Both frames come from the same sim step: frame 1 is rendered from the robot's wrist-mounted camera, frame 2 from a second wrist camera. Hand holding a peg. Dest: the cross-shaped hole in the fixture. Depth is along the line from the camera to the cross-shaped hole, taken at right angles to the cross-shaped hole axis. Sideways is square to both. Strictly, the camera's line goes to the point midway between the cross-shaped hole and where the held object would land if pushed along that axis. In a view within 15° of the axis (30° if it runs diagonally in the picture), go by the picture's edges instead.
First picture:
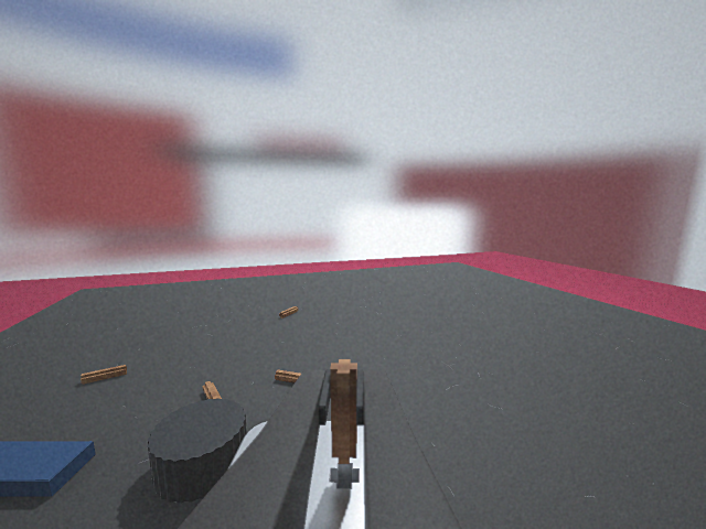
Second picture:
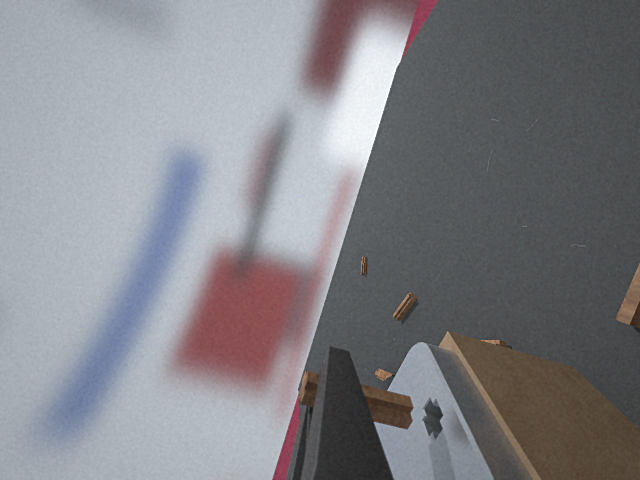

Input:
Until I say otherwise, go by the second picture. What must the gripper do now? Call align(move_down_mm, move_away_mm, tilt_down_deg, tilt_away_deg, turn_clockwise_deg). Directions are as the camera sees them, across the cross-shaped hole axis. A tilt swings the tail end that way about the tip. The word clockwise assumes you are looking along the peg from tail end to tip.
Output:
align(0.0, 0.1, 0, 0, 0)
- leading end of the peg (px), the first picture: (344, 453)
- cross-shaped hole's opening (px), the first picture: (344, 475)
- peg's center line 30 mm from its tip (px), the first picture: (343, 368)
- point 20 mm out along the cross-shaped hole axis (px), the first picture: (344, 421)
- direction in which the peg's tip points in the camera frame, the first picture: [0.00, 0.98, 0.19]
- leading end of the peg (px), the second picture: (406, 411)
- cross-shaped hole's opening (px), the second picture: (431, 418)
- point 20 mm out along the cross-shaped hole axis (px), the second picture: (368, 402)
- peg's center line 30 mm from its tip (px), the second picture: (306, 387)
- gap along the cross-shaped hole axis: 8.3 mm
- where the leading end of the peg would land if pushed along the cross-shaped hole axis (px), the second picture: (432, 418)
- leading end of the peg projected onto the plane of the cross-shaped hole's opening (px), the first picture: (344, 475)
